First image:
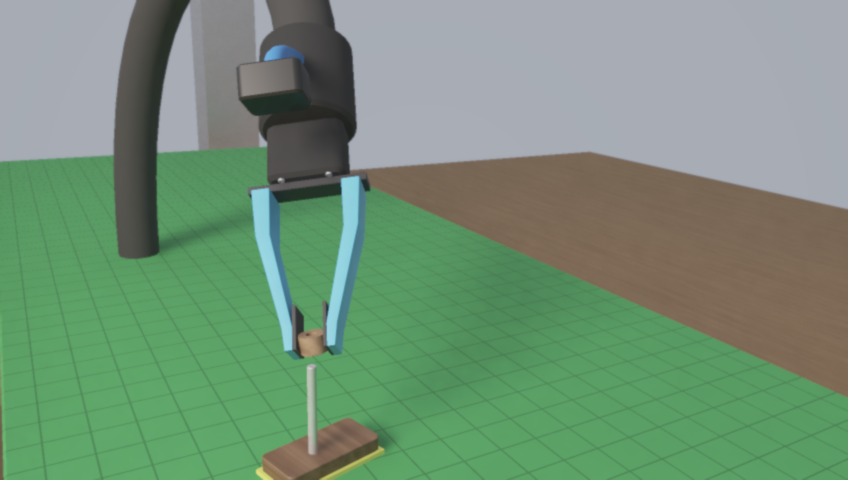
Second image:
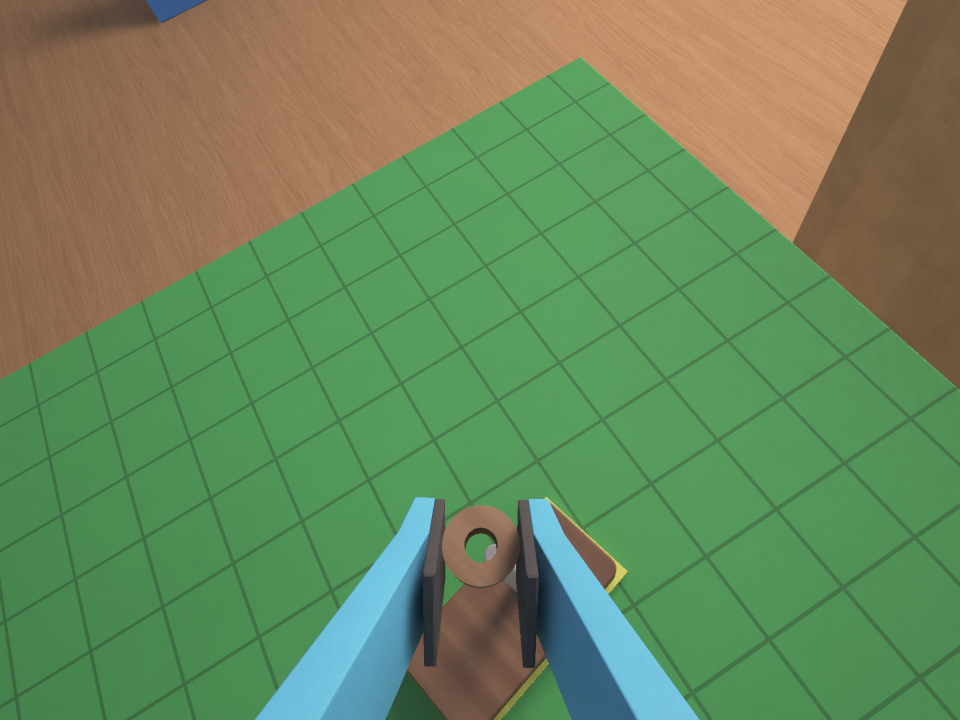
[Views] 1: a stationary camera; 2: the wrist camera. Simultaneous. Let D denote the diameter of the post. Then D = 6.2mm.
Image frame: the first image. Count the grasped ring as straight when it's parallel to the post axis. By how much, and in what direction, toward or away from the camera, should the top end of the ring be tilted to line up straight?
6° toward the camera
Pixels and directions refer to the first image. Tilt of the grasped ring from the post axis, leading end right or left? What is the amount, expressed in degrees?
right, 9 deg
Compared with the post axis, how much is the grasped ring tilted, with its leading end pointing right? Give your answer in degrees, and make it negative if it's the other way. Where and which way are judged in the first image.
9
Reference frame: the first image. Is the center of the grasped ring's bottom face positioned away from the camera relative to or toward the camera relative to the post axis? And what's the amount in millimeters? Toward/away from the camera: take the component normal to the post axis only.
toward, 0.4 mm
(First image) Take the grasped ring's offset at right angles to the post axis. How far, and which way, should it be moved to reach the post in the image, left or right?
2.1 mm left
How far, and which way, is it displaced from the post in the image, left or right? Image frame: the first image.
2.1 mm right
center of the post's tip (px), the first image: (311, 366)
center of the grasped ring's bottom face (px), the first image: (314, 351)
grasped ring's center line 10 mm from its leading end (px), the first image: (312, 337)
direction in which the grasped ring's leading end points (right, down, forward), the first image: [0.14, 0.97, 0.20]
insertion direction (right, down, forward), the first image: [-0.03, 0.96, 0.28]
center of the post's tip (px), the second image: (495, 556)
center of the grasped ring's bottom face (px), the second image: (480, 549)
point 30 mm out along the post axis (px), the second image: (475, 534)
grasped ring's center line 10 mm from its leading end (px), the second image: (480, 545)
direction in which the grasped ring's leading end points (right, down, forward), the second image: [0.00, 0.38, 0.93]
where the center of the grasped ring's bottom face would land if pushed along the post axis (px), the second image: (487, 556)
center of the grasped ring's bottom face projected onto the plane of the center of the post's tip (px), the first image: (314, 366)
